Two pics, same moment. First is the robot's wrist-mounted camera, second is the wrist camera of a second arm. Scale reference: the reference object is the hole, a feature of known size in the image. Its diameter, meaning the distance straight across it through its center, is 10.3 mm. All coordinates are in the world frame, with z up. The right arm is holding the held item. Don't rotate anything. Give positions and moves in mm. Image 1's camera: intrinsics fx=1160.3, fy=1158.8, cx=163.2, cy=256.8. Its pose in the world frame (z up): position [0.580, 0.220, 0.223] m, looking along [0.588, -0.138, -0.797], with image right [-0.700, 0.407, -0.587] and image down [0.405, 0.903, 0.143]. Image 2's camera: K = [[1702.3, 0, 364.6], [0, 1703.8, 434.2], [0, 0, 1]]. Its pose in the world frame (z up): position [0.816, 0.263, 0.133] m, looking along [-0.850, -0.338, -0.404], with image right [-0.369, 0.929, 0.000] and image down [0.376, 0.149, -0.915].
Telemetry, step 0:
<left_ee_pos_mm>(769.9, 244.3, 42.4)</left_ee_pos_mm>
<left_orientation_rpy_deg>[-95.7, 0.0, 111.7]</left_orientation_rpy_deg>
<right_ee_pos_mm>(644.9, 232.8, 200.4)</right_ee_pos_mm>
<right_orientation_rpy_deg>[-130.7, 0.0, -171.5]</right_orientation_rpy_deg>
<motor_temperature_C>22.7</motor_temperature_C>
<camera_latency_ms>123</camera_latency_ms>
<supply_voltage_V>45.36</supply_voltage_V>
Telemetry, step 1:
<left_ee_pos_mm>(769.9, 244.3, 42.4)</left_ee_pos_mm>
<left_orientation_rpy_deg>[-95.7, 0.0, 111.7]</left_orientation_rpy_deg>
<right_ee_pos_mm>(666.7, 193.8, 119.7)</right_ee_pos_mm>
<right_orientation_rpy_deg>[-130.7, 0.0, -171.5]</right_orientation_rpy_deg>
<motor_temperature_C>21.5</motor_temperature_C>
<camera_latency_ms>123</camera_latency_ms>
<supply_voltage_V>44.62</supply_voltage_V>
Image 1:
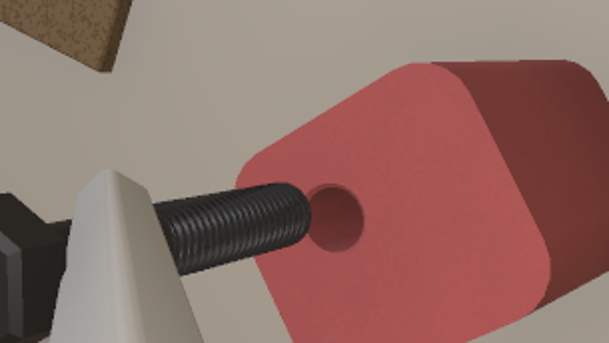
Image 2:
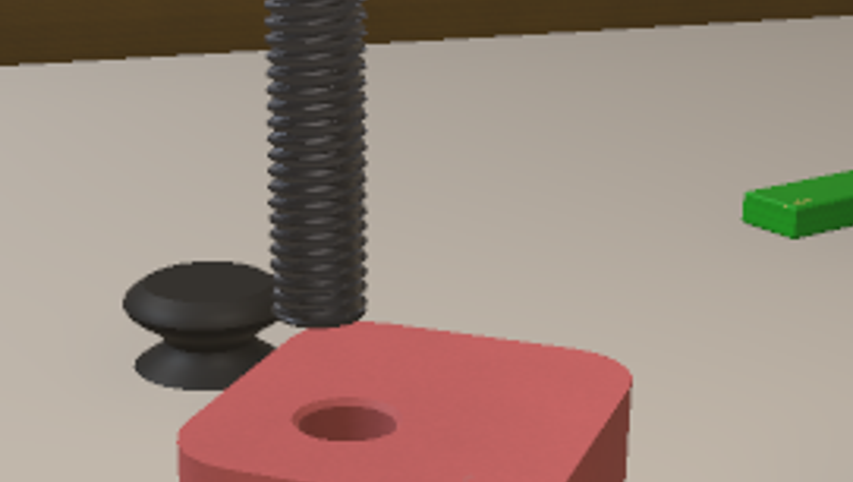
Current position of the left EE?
(769.9, 244.3, 42.4)

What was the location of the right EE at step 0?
(644.9, 232.8, 200.4)

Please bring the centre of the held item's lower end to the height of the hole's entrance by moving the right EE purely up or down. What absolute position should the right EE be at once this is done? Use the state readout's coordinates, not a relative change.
(666.7, 193.8, 108.2)
